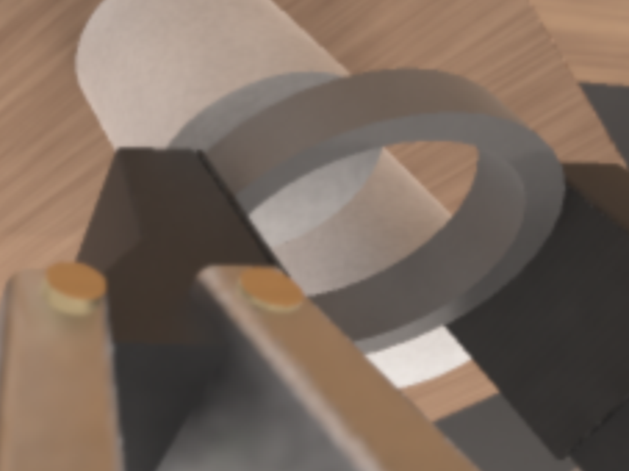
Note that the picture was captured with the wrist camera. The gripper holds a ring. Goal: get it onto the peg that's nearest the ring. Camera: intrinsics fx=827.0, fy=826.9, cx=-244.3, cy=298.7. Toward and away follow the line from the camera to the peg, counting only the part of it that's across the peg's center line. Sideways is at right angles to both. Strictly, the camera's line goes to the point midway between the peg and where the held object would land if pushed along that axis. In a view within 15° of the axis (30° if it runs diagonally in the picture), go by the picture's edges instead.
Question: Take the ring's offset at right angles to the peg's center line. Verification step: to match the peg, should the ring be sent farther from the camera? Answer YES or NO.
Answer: NO
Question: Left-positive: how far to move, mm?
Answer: 2.4 mm
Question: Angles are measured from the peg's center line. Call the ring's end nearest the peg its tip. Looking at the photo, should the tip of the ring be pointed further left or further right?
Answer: It should be pointed further left.
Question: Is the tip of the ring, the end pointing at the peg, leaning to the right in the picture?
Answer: Yes
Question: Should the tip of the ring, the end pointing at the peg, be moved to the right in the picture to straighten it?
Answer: No
